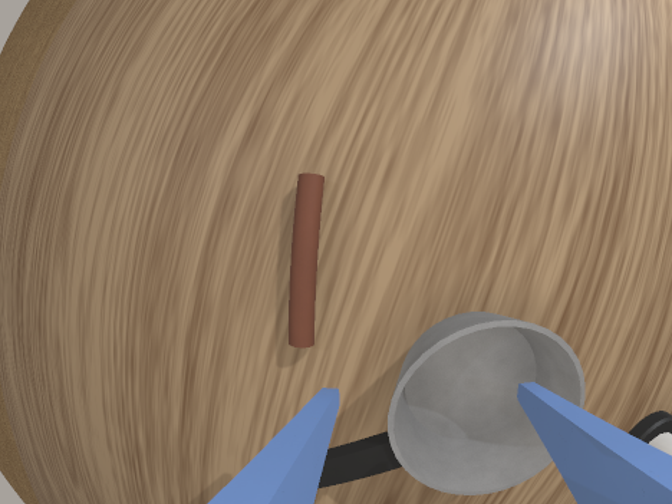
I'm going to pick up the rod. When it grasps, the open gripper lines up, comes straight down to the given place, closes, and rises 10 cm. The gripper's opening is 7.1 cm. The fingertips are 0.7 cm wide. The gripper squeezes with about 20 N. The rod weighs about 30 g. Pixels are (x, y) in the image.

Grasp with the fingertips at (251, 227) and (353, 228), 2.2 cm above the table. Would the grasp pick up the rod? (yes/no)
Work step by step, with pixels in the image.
Way in: clear.
Between the pads: nothing. They close 0.3 cm short of it.
Answer: no
